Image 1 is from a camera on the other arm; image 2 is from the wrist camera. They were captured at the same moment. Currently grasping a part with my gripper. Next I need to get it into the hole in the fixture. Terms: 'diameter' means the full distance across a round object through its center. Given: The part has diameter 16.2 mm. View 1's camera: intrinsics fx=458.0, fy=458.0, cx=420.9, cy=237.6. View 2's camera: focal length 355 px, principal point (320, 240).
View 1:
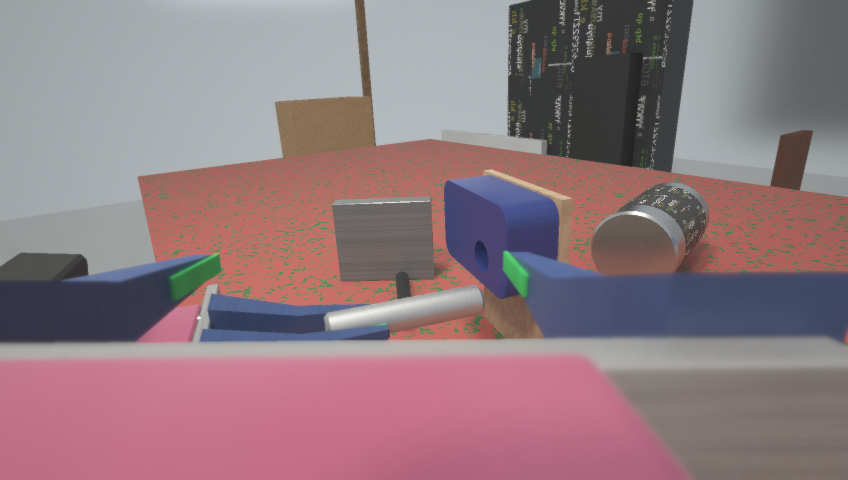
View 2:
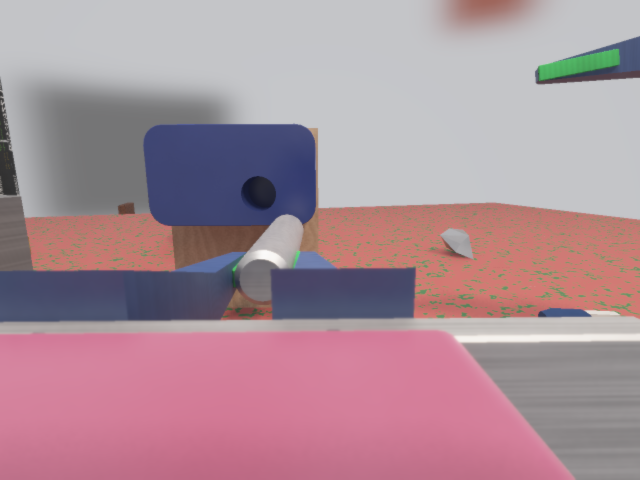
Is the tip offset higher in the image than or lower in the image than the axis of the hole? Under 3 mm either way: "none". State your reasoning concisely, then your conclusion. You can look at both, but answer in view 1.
Tip at (480, 298), hole at (481, 256)
Gap along the axis ≈ 8.0 mm
Pushed straight in, it lands at (493, 296)
Its miss has a component of 41.3 px toward the bottom of the picture
Scale that way ≈ 1.83 px/mm
Offset = 41.3 / 1.83 = 22.6 mm
Answer: Lower
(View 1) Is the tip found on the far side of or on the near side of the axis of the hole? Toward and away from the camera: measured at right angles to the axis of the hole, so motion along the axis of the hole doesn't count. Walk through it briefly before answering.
Tip at (480, 298), hole at (481, 256)
Gap along the axis ≈ 8.0 mm
Pushed straight in, it lands at (493, 296)
Its miss has a component of 4.3 px to the near side
Scale that way ≈ 0.73 px/mm
Offset = 4.3 / 0.73 = 5.9 mm
Answer: Near side
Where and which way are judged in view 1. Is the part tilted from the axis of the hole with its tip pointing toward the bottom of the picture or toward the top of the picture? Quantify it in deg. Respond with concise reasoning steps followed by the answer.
Tip at (480, 298)
50 mm back along its center line: (389, 317)
If it were straight, that would be at (389, 316)
The difference has a component of 0.2 px toward the bottom of the picture
At about 1.99 px/mm, that's 0.2 / 1.99 = 0.1 mm
Its rear end leans asin(0.1 / 50) = 0° that way
Answer: 0°
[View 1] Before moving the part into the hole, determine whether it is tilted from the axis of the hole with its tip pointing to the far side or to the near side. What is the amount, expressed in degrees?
0°
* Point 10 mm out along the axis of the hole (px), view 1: (464, 259)
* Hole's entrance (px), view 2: (258, 193)
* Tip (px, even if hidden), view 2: (287, 230)
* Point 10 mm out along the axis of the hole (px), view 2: (255, 195)
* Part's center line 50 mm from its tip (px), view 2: (275, 253)
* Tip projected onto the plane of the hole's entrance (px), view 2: (288, 227)
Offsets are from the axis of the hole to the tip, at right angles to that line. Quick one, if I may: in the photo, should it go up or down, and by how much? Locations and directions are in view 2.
Up, 17.6 mm
